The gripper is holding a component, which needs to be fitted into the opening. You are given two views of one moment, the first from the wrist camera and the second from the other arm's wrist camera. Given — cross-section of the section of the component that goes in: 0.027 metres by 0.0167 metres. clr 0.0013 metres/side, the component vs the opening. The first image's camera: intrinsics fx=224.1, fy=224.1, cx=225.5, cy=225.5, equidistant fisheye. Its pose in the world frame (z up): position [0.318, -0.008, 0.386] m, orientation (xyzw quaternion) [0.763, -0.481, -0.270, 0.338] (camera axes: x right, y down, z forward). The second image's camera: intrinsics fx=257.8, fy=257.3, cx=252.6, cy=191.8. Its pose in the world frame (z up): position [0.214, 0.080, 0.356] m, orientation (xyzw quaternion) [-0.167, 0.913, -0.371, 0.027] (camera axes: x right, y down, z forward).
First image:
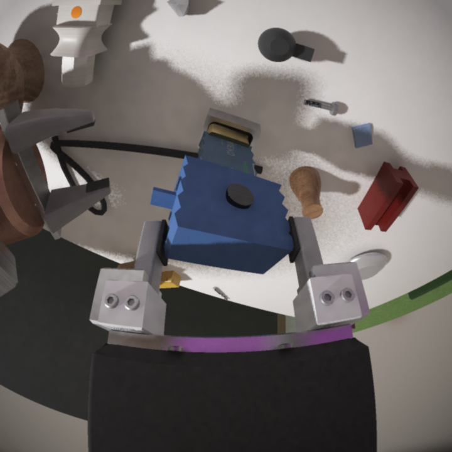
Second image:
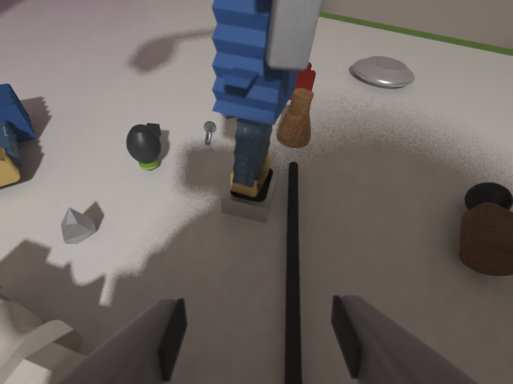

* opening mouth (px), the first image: [228, 139]
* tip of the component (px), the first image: [225, 138]
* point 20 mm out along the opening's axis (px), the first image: [225, 155]
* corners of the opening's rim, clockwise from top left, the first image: [211, 121], [253, 135], [243, 157], [204, 144]
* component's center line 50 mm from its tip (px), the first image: [226, 188]
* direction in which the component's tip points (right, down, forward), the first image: [-0.02, -0.80, 0.60]
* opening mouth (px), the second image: [252, 181]
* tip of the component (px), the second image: [249, 181]
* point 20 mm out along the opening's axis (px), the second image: [255, 155]
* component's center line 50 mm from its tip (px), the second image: [259, 98]
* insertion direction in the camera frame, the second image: [-0.07, 0.69, 0.72]
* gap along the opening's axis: 0.16 cm
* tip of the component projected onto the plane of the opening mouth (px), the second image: [249, 183]
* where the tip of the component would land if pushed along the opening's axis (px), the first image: [225, 137]
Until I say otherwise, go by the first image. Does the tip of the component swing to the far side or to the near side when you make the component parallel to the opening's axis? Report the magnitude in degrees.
far side, 1 degree
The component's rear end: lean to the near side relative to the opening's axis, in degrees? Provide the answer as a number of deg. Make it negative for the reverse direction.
-1
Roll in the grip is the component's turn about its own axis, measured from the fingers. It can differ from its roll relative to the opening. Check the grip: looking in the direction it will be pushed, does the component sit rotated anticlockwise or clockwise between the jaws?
It sits rotated clockwise between the jaws.
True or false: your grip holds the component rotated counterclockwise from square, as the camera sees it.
False
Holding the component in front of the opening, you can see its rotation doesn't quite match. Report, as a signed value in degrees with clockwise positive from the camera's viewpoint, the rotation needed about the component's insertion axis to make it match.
-4 degrees
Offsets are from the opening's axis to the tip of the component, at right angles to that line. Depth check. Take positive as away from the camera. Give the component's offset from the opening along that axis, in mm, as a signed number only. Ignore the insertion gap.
-1.7
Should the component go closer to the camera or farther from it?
Farther
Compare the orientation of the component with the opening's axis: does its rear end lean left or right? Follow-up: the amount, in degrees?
right, 6 degrees
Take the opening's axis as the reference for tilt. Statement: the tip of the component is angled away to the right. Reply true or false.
false
